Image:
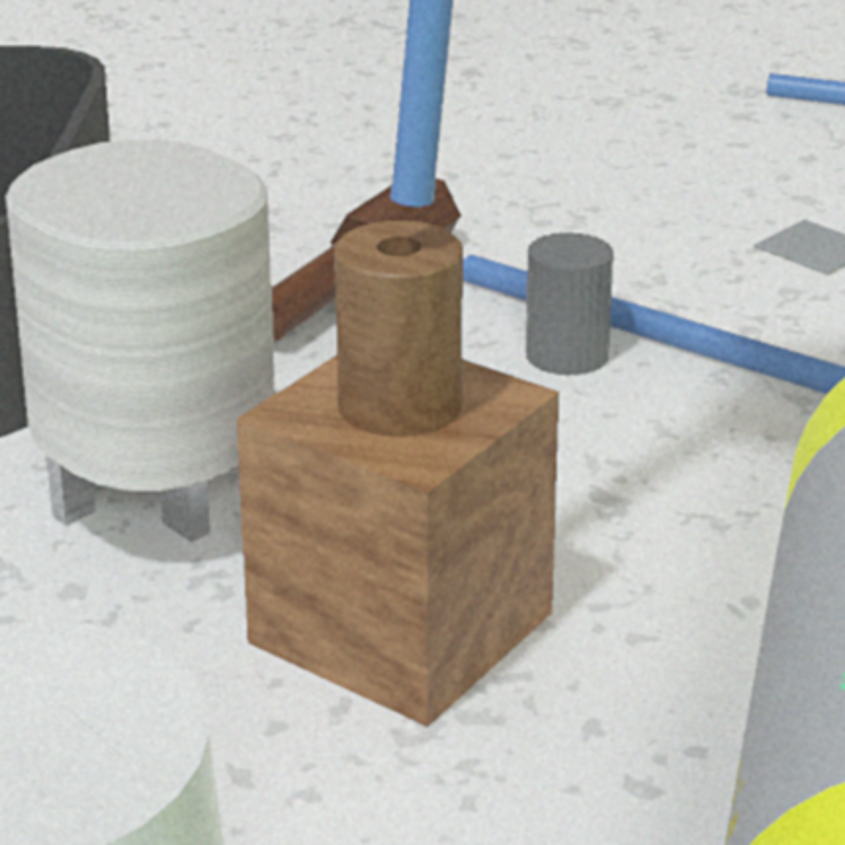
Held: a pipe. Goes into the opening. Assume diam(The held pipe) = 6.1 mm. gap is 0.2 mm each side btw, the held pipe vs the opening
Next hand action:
Swing the pipe's tail end 5° to the left and 5° toward the viewer, pivoting on its leading end. Shift the pipe 1.9 mm to the left. Then push it straight in.
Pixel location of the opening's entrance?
(399, 246)
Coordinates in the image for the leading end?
(412, 198)
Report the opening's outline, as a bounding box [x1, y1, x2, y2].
[376, 236, 421, 256]
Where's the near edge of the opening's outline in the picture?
(399, 256)
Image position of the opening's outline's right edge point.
(421, 246)
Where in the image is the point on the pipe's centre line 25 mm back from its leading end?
(428, 25)
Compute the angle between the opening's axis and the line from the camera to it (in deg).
64°
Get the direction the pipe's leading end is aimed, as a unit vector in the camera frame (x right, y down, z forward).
[-0.09, 0.94, 0.34]
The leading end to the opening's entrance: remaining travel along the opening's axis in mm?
7.7 mm
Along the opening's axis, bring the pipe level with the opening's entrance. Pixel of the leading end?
(412, 247)
